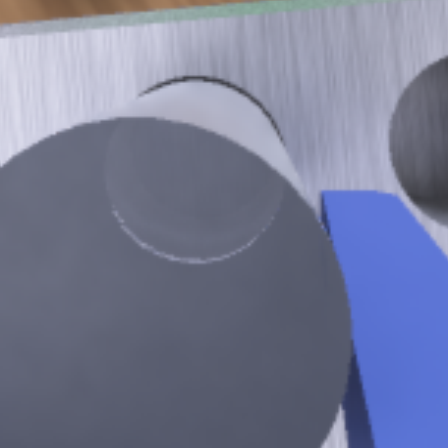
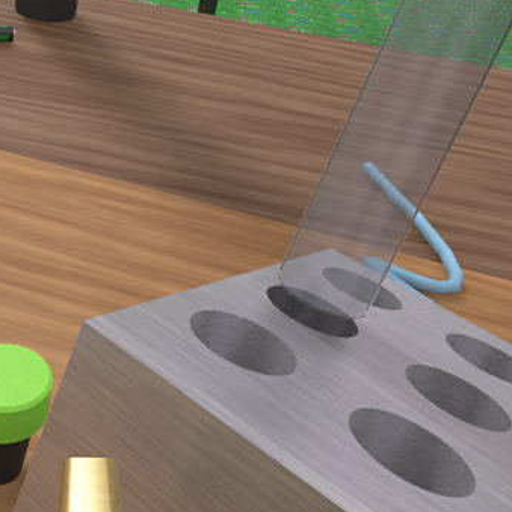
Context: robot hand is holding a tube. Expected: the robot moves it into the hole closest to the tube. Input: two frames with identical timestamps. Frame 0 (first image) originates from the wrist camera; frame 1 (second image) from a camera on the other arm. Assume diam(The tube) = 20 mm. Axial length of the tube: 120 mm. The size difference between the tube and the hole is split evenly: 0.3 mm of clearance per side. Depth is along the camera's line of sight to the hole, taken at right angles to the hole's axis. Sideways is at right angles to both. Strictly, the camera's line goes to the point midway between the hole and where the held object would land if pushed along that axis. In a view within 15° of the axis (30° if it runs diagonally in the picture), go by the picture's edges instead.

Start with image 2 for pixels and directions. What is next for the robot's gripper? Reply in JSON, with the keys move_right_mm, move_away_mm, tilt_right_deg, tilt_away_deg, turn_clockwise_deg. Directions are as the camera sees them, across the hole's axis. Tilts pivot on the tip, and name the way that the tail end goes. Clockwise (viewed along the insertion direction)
{"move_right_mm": -0.2, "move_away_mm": 0.0, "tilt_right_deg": 0, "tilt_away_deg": 0, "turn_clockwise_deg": 0}
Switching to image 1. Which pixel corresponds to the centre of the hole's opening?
(195,167)
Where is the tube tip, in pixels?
(195,170)
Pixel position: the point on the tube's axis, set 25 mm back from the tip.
(189,186)
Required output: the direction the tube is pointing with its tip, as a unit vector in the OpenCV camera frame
[0.04, 0.11, 0.99]
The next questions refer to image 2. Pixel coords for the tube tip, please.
(319,296)
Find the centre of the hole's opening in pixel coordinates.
(312,310)
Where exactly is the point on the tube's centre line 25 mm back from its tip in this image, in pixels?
(370,190)
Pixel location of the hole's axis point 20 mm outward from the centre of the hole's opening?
(351,227)
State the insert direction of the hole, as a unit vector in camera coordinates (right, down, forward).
[-0.33, 0.89, 0.31]
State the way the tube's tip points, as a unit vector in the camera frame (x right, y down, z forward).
[-0.33, 0.89, 0.31]
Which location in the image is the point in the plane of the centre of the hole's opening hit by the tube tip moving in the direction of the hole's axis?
(312,310)
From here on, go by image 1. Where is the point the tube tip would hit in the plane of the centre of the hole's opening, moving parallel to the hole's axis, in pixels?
(196,168)
